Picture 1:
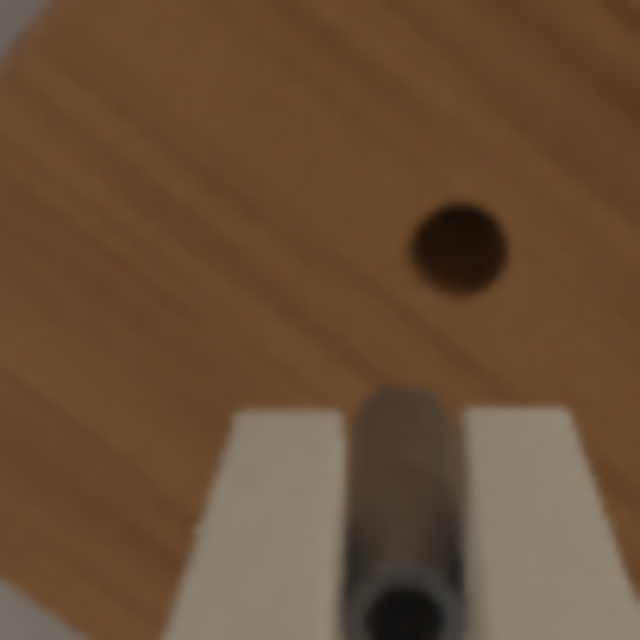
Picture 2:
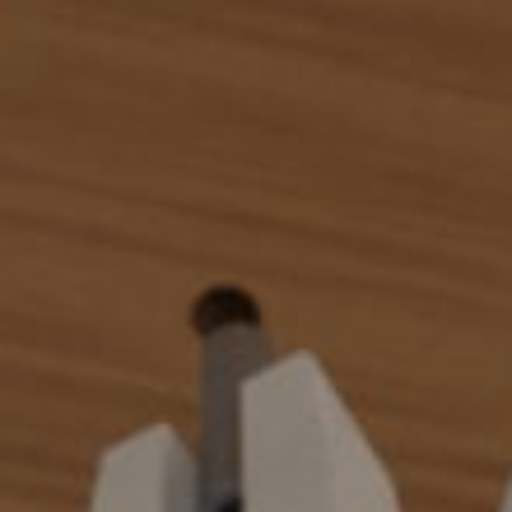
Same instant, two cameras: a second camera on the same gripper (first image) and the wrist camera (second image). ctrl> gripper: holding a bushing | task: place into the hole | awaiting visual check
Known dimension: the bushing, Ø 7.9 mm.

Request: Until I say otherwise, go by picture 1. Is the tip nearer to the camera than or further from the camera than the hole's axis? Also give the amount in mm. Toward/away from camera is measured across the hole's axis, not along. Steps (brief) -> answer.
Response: Picture 1: tip at (401, 432), hole at (460, 254)
Picture 2: tip at (238, 356), hole at (225, 321)
Let g be the gap along the axis, d the offset away from picture 1's camera, and s the offset to the right in picture 1
s ≈ -7.3 mm
In picture 1 it looks 12.4 mm out along the axis: 0.36 g + 0.93 d + 0.05 s = 12.4
In picture 2 it looks 3.5 mm out along the axis: 0.45 g - 0.61 d + 0.65 s = 3.5
Solving: g = 24.2 mm, d = 4.4 mm
Answer: 4.4 mm further
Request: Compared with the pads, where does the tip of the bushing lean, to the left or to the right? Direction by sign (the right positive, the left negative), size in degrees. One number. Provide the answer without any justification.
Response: 0
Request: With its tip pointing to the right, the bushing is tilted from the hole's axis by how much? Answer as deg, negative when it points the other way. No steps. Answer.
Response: 2
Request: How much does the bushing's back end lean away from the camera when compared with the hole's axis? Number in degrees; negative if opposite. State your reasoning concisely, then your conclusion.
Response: If it were straight, the bushing would be seen about 26° from end-on
It's seen about 23° from end-on
Its back end leans 26 - 23 = 3° nearer to the camera, so its tip points further from the camera
Answer: -3
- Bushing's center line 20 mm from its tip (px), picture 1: (403, 548)
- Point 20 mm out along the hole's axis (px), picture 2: (214, 400)
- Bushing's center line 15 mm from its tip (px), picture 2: (239, 431)
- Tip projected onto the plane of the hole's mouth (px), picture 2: (250, 263)
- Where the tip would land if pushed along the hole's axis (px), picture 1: (387, 312)
